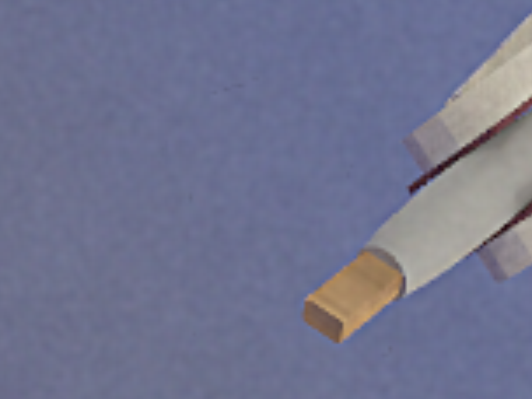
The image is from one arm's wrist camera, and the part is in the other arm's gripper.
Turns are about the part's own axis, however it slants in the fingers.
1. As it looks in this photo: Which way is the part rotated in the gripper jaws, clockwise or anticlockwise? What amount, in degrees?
31 degrees anticlockwise
